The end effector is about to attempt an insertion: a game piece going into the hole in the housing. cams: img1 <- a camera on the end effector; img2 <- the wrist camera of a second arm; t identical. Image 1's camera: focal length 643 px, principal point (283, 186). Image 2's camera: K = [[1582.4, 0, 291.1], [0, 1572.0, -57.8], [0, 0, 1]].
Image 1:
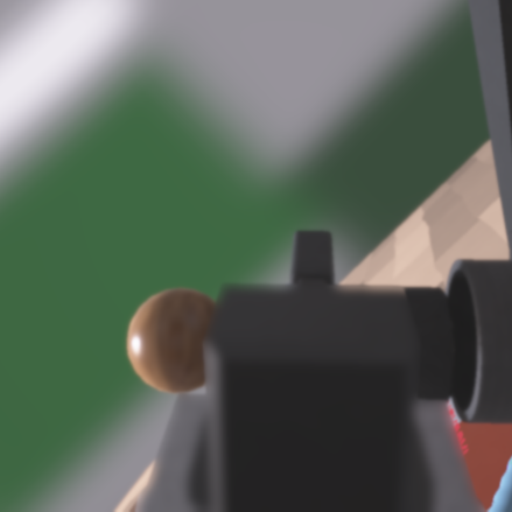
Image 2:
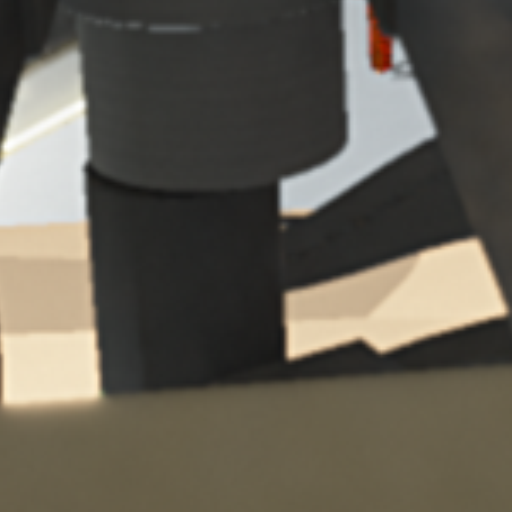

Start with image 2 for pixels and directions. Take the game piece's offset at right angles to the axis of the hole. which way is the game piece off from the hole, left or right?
left
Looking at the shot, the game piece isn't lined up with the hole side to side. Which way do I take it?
Right
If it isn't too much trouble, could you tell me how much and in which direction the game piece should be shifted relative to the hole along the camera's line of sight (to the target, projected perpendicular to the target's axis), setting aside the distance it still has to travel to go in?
1.8 mm toward the camera
